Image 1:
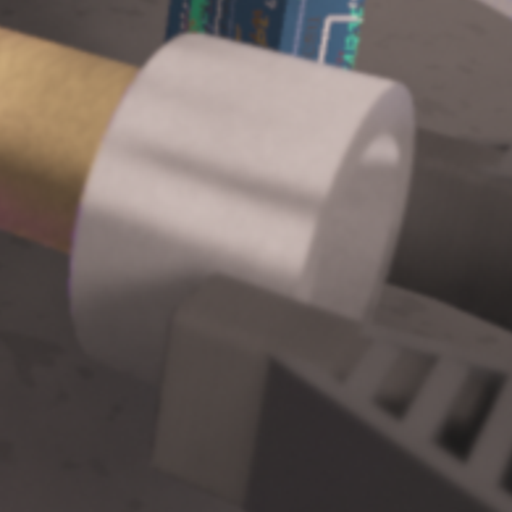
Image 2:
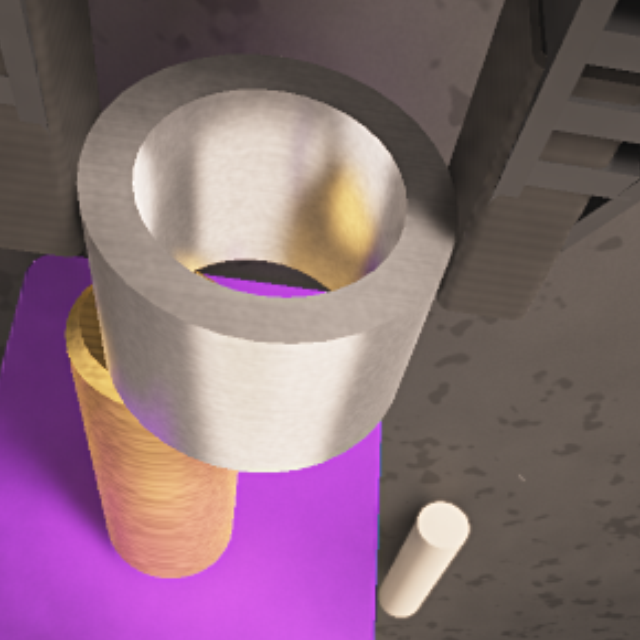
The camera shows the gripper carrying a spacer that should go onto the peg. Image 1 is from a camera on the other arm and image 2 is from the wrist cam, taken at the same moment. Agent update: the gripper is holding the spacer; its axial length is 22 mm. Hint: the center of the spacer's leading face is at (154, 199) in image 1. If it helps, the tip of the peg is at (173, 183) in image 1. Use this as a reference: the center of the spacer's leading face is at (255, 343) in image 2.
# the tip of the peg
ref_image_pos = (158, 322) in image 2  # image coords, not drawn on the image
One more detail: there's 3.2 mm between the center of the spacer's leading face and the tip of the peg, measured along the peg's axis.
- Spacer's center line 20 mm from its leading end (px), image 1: (336, 256)
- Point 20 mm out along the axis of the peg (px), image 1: (339, 237)
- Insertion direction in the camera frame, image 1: [-0.87, -0.27, 0.42]
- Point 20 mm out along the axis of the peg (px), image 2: (149, 180)
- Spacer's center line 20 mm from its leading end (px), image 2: (271, 202)
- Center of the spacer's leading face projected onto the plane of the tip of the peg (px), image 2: (253, 361)
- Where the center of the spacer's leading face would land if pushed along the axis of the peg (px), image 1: (127, 190)
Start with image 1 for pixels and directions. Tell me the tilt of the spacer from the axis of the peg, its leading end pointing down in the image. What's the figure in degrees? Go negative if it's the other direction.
1.0
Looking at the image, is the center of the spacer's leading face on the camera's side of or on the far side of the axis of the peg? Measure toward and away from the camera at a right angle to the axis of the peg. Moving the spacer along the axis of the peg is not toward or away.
Camera's side
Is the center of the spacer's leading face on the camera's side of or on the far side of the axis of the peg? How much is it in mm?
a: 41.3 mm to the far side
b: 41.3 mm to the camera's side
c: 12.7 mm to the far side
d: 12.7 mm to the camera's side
d
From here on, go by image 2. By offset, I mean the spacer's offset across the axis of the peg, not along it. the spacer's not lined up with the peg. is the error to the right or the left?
to the right
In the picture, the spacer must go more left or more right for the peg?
More left
